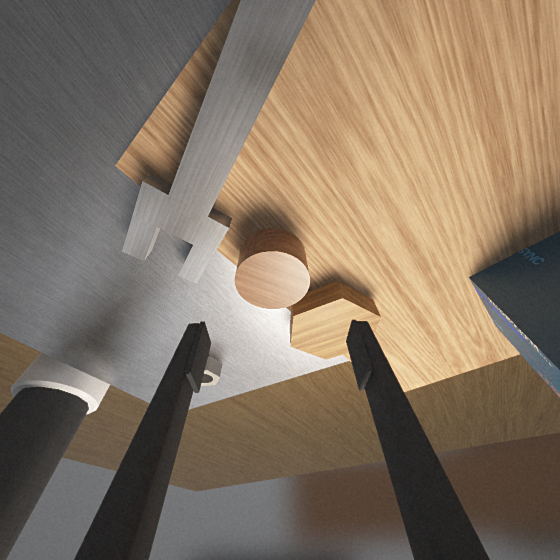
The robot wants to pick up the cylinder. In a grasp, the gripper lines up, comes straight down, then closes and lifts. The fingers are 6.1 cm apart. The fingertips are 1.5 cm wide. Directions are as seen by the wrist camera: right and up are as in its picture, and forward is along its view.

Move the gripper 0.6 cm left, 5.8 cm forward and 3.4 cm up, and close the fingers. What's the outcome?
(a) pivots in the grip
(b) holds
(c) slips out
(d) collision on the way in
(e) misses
b

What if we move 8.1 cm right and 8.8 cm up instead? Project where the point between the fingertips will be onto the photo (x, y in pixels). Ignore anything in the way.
(464, 128)

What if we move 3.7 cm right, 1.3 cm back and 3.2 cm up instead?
(376, 254)

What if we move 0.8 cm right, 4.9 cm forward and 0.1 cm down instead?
(292, 316)

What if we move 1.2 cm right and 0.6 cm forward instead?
(305, 328)

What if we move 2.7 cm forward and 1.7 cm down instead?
(278, 352)

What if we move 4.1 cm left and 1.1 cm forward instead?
(194, 326)

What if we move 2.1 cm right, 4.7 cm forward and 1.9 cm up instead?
(311, 285)

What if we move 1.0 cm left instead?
(256, 331)
